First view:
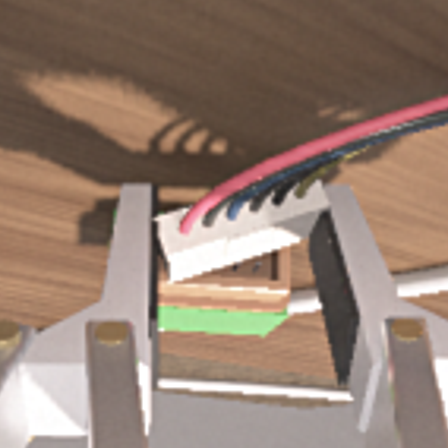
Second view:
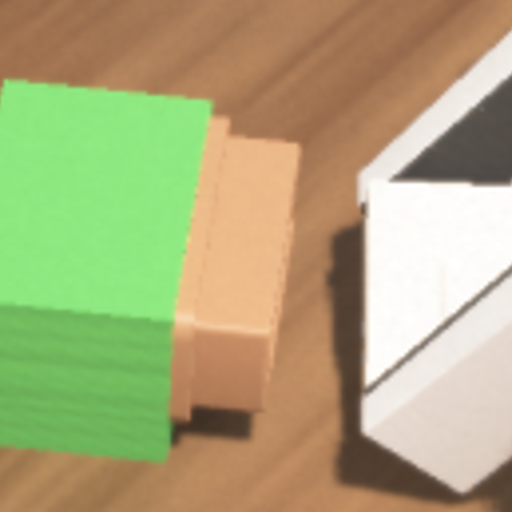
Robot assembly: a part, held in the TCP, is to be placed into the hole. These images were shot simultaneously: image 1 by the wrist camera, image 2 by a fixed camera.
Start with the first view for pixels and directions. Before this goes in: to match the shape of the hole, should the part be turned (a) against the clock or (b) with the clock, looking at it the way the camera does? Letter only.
b
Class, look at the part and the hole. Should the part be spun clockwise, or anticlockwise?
clockwise
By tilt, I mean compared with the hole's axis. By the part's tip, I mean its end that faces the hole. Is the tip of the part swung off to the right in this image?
Yes.
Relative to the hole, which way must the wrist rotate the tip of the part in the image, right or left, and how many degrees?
Left, 6.2 degrees
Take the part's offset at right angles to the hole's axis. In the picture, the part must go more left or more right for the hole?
More left
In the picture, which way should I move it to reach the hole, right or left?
left
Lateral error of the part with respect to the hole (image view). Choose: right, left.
Right
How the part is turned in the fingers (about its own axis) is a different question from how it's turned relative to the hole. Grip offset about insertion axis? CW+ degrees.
-18.1°
